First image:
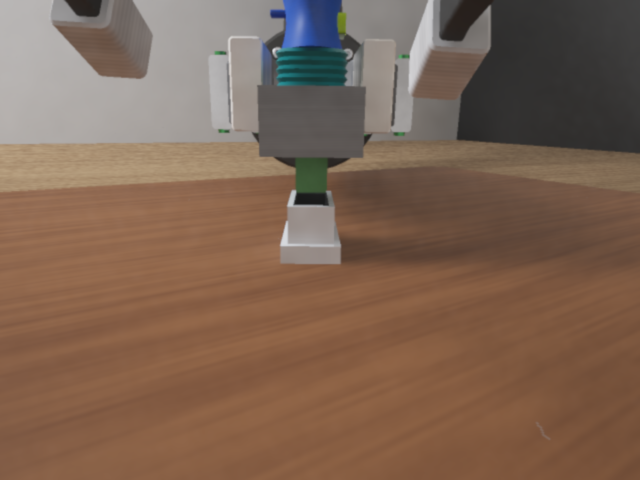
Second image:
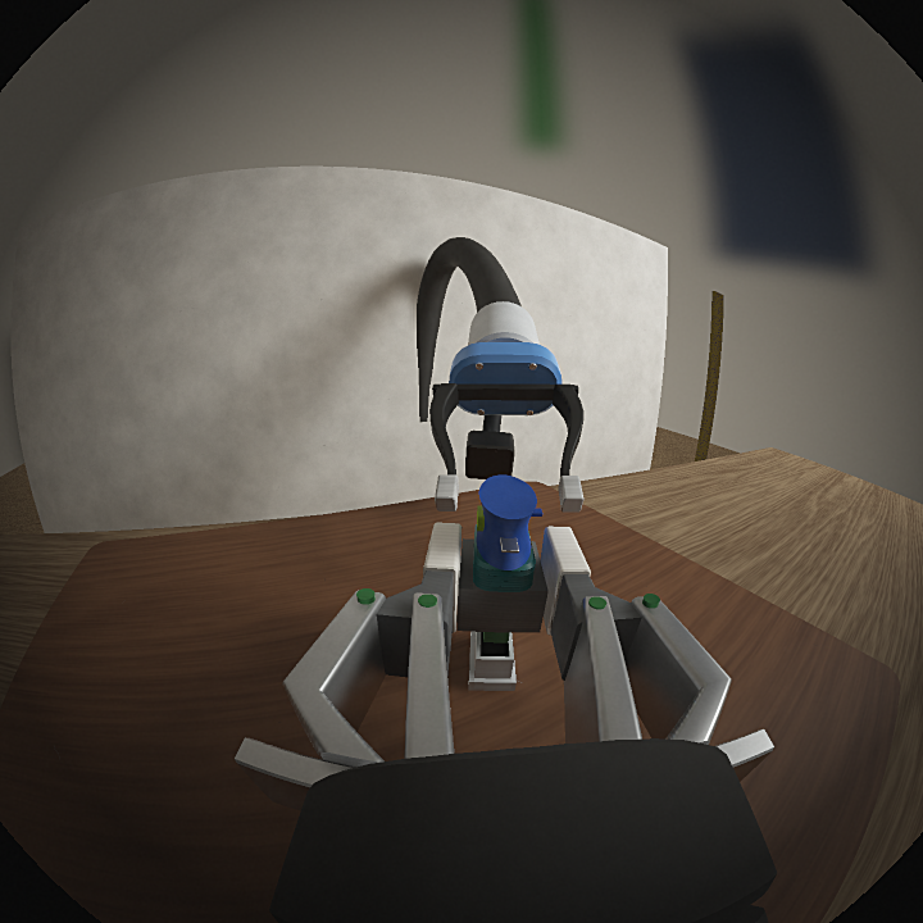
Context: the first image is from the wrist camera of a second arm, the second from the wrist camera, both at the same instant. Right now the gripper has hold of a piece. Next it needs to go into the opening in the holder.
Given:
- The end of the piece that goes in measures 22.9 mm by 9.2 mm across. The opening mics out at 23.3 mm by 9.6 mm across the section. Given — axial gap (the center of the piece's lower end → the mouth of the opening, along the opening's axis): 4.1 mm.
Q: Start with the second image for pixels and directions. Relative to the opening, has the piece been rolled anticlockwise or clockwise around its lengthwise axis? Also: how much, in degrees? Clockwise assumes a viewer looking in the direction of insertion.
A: 0 degrees
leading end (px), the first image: [311, 186]
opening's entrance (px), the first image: [311, 198]
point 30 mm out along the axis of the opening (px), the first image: [312, 101]
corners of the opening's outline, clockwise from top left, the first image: [297, 191], [324, 192], [327, 205], [295, 204]
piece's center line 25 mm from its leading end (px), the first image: [311, 104]
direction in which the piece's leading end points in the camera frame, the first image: [-0.01, 0.96, 0.28]
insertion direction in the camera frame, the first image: [-0.02, 0.96, 0.28]
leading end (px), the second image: [494, 623]
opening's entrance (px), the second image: [494, 634]
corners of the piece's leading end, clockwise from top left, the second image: [483, 605], [504, 606], [507, 642], [483, 642]
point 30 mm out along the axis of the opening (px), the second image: [500, 573]
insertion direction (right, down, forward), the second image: [-0.03, 0.96, 0.29]
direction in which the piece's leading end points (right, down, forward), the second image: [-0.04, 0.96, 0.29]
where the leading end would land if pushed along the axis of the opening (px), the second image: [494, 630]
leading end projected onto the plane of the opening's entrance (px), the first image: [311, 199]
